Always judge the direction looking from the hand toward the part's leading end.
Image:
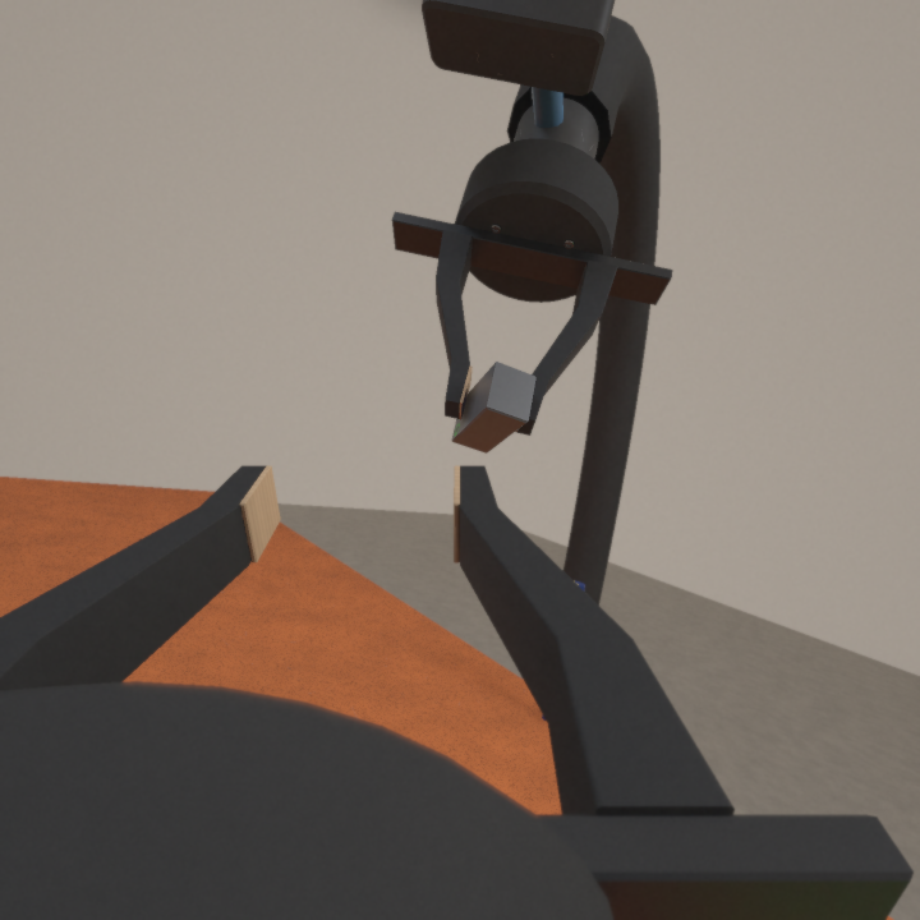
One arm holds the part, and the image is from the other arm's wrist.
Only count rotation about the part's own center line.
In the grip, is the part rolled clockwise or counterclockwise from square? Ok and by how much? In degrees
18 deg counterclockwise
